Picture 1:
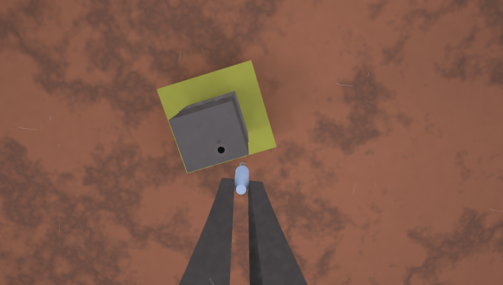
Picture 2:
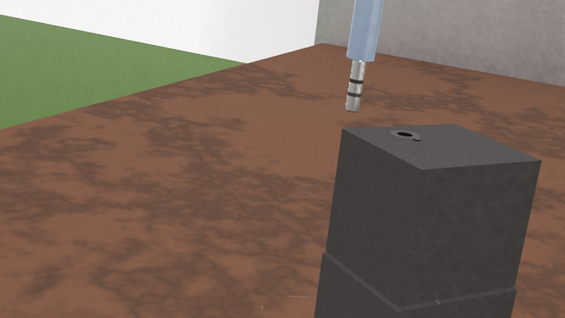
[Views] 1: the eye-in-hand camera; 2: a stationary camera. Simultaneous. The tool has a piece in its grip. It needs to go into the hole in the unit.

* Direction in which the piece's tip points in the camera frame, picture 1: [-0.01, -0.21, 0.98]

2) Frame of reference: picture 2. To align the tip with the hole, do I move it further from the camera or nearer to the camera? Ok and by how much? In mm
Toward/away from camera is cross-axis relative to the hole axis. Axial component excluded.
3.1 mm nearer

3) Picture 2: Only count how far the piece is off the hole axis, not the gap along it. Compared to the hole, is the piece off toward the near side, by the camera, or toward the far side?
Toward the far side, 3.1 mm.
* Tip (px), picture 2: (351, 111)
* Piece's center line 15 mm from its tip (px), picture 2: (360, 54)
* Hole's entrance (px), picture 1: (221, 149)
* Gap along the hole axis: 3.4 mm

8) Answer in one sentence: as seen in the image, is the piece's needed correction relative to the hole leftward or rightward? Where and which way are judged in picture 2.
Its needed correction is rightward.

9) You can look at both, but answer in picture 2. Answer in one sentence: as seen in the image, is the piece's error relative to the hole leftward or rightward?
Its error is leftward.
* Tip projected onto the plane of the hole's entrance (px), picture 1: (242, 163)
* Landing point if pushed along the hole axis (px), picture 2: (349, 123)
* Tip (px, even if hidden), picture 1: (242, 164)
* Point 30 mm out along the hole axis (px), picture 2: (423, 16)
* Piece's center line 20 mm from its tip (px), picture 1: (242, 175)
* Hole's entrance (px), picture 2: (404, 134)
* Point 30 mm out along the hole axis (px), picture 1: (217, 164)
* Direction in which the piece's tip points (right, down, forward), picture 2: [-0.13, 0.94, 0.30]

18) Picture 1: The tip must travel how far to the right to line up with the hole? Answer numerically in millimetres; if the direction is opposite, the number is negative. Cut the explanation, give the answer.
-13.2

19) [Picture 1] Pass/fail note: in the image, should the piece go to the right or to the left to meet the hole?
To the left
